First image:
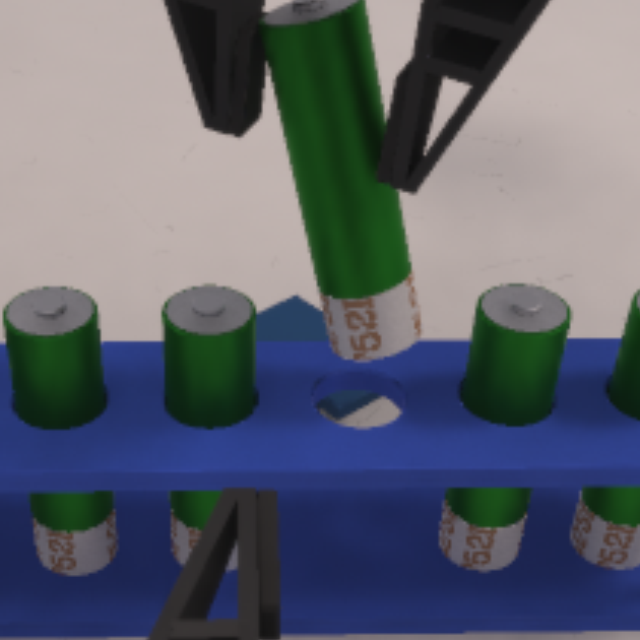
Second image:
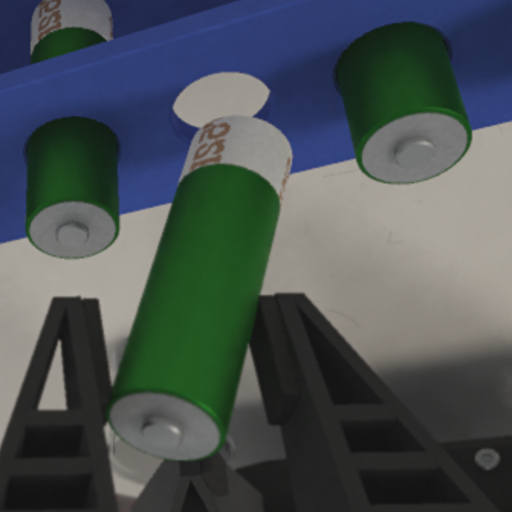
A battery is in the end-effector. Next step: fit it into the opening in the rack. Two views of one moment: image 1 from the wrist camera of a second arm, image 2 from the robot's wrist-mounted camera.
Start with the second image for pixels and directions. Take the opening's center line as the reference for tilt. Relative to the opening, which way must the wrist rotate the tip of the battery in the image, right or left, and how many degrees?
Left, 15 degrees
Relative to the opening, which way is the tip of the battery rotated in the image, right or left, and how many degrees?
Right, 15 degrees
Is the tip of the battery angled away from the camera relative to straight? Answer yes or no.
yes
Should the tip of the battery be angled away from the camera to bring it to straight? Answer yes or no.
no
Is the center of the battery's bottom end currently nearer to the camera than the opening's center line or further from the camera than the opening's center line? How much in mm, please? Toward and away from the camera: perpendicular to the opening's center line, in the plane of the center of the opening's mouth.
1.3 mm nearer
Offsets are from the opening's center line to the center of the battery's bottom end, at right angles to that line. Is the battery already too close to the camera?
Yes
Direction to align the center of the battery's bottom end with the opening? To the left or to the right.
left
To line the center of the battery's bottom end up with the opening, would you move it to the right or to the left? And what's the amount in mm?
1.9 mm left
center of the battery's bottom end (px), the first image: [376, 338]
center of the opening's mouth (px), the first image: [359, 396]
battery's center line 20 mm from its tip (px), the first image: [352, 218]
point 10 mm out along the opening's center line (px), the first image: [363, 345]
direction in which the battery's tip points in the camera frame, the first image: [0.23, 0.79, 0.56]
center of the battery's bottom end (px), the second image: [241, 153]
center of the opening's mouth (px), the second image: [222, 112]
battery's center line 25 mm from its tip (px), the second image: [206, 276]
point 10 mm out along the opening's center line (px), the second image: [227, 159]
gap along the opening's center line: 10.5 mm
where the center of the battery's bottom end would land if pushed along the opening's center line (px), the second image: [234, 103]
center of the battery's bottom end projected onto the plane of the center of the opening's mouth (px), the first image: [371, 392]
